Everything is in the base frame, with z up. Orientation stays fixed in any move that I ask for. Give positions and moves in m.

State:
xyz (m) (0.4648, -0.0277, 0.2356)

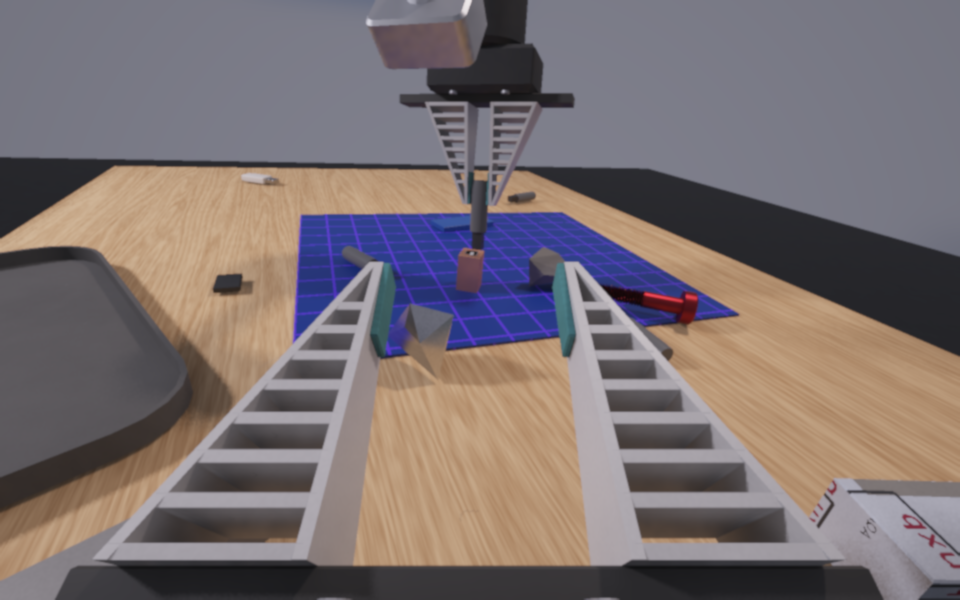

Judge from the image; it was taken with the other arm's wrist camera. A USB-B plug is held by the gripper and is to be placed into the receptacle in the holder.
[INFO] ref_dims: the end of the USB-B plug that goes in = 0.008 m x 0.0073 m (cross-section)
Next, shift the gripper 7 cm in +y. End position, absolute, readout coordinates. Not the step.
(0.4648, 0.0423, 0.2356)
